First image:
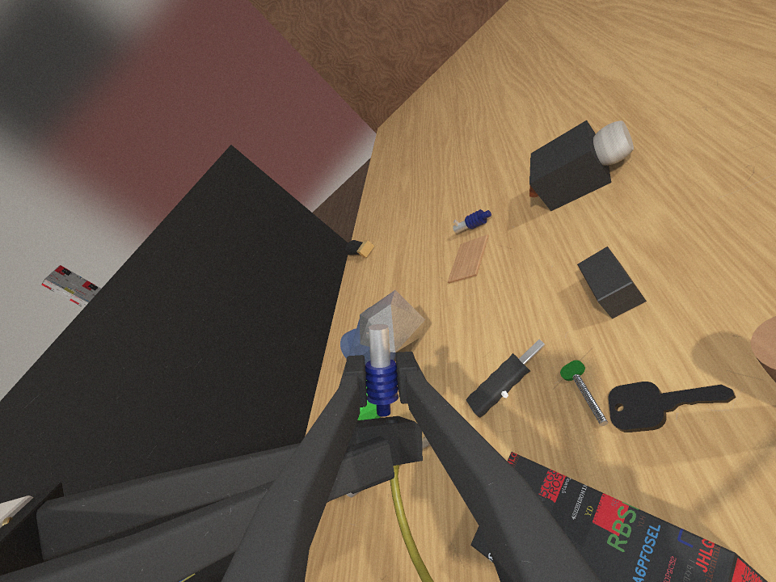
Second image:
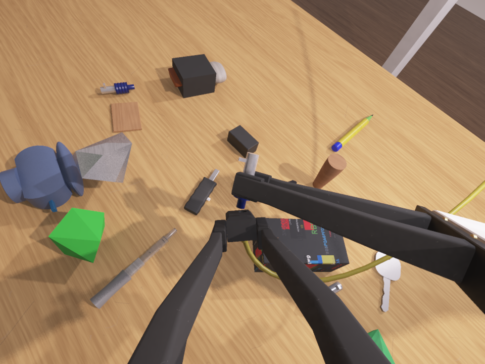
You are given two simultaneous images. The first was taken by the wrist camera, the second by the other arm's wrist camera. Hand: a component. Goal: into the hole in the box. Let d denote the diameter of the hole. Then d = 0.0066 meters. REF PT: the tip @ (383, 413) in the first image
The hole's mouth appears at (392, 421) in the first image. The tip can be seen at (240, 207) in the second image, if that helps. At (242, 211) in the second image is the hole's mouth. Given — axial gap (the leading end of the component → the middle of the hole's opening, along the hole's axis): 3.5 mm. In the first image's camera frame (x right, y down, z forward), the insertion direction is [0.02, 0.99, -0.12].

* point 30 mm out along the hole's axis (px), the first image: (390, 350)
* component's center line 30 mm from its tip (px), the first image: (379, 347)
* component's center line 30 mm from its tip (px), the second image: (250, 166)
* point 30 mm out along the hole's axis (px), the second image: (239, 169)
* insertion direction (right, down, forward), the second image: [0.07, 1.00, 0.04]
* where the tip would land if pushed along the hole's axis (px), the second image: (240, 212)
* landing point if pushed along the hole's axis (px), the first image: (383, 421)

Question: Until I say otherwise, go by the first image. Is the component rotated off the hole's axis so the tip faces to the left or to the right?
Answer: right

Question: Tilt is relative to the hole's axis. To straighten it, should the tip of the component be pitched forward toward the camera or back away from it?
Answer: The tip should be pitched forward toward the camera.

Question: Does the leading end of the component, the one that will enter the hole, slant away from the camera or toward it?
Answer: away

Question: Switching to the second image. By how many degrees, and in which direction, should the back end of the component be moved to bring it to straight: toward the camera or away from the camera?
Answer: 10°, away from the camera

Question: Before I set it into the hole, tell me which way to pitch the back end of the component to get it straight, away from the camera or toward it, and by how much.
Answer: Away from the camera by 10°
